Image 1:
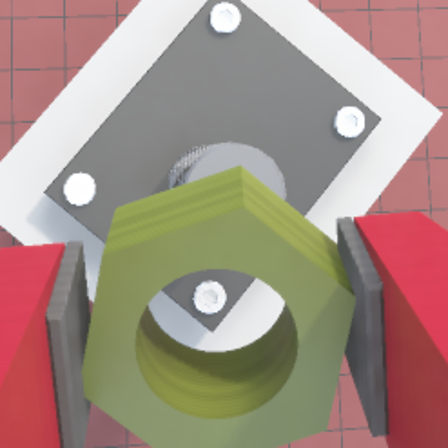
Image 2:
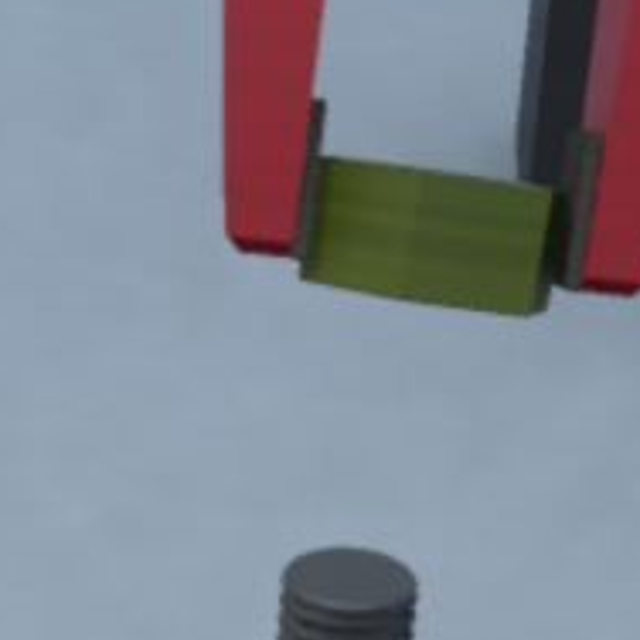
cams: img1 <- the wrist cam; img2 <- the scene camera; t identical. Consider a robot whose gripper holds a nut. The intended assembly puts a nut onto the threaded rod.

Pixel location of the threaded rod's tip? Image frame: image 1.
(234,195)

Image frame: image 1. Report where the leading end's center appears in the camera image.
(216,285)

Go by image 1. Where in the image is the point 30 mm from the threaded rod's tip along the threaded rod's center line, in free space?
(259,206)

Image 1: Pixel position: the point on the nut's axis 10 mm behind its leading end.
(216,327)

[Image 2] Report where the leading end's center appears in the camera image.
(423,296)

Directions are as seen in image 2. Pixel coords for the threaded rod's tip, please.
(350,575)

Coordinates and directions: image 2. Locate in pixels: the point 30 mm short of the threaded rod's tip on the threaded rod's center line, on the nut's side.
(371,328)

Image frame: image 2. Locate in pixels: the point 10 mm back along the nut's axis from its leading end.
(439,206)

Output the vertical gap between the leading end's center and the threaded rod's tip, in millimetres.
30.8 mm

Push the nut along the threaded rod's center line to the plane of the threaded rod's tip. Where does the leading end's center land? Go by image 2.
(399,545)

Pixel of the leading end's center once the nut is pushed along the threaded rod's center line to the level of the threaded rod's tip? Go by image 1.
(199,256)

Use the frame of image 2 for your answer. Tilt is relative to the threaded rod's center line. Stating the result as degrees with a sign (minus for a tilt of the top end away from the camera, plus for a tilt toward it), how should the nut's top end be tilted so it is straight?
+17°

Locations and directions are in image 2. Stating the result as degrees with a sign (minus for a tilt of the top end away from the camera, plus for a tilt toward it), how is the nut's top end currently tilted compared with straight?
-17°

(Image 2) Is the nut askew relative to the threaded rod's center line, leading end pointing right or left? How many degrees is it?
Left, 5 degrees

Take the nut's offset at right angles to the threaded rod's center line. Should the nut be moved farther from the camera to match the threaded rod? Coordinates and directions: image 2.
No

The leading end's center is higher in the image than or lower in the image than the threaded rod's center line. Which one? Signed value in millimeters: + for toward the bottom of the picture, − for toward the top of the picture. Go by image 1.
9.0

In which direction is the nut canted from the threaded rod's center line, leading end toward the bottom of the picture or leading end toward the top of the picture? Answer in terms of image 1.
Up

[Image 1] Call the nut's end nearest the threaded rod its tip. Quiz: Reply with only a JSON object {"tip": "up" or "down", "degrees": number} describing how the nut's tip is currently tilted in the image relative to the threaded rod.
{"tip": "up", "degrees": 17}
